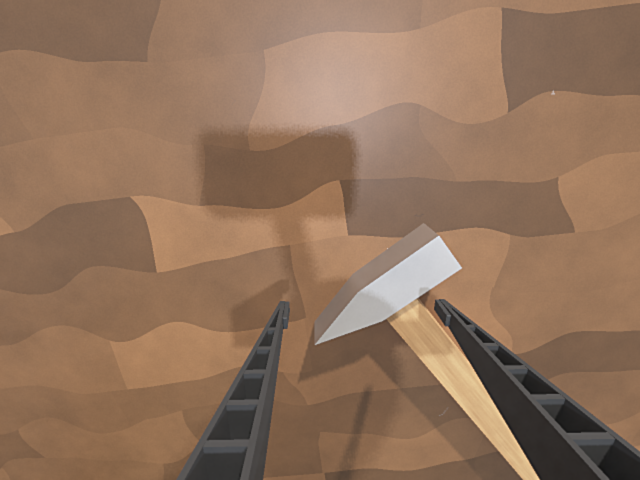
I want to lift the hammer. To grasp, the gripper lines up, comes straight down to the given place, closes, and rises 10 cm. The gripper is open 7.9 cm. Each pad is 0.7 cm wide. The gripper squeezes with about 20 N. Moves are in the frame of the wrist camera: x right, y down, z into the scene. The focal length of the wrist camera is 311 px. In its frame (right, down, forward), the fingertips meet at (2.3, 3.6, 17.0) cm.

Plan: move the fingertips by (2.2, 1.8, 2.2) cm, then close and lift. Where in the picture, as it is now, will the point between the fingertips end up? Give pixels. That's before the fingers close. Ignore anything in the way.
(393, 326)

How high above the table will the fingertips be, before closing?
3.8 cm

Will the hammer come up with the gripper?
No.

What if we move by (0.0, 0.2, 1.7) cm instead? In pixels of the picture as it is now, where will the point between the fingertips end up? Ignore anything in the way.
(358, 302)

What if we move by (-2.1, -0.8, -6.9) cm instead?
(325, 324)
